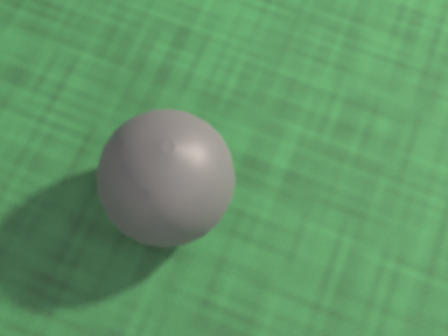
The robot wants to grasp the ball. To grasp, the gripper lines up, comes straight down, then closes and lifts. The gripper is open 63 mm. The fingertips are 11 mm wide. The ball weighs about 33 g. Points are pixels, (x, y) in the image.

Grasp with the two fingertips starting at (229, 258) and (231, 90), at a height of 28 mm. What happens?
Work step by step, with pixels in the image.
Way in: clear.
The fingers overlap it by 13 mm from their tips.
They meet a corner or a slope.
That's too steep for friction to hold.
Answer: It slips out as the fingers close.
